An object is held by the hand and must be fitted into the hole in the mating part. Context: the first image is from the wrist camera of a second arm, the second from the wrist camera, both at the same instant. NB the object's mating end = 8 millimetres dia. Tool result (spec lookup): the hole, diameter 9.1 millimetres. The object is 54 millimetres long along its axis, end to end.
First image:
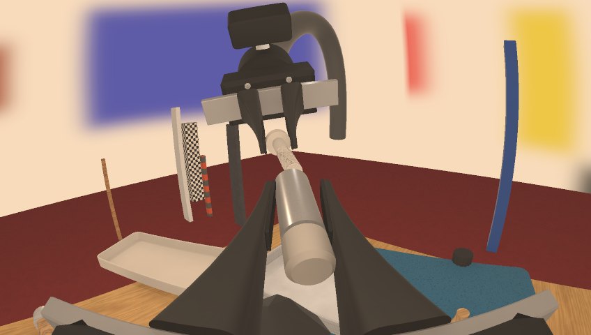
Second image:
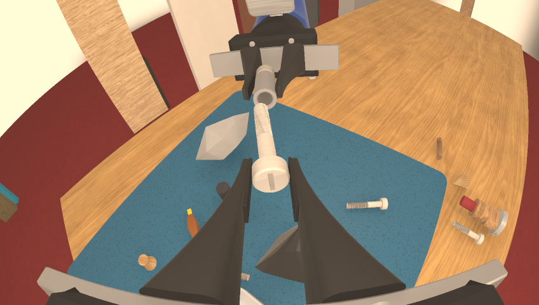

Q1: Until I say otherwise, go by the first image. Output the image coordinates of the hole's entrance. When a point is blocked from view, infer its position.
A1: (291, 184)
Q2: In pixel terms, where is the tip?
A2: (294, 171)
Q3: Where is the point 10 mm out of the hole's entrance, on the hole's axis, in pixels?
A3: (289, 173)
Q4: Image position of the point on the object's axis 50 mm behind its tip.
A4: (277, 142)
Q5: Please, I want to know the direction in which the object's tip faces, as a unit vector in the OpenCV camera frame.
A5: [0.21, 0.35, -0.91]
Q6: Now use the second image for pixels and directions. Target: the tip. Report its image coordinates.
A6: (260, 108)
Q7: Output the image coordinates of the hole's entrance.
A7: (265, 99)
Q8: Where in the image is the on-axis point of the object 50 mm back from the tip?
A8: (270, 175)
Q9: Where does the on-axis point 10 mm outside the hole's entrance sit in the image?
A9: (264, 107)
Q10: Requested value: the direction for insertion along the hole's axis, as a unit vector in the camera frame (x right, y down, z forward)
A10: [-0.01, -0.62, 0.78]
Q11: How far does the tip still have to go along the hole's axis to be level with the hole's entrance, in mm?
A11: 11.0 mm
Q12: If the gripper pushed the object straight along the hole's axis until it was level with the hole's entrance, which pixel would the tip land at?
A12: (260, 100)
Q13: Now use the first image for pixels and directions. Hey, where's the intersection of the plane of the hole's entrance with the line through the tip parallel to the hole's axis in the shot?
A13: (297, 183)
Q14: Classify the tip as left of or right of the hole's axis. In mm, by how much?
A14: right, 2.5 mm
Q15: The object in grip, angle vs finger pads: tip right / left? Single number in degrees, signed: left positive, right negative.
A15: -6
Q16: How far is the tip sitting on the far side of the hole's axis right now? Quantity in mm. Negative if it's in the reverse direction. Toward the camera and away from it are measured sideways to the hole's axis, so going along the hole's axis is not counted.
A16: +0.6
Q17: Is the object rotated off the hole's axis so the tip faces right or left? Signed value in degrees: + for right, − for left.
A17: +6
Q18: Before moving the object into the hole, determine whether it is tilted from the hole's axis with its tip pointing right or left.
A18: right
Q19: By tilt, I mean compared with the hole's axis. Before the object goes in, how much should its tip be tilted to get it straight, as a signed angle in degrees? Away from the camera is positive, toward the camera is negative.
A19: +4°
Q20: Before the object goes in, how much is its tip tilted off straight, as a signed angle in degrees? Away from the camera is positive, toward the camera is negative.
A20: -4°
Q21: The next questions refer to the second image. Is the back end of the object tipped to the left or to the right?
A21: right
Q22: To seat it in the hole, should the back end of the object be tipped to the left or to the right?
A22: left
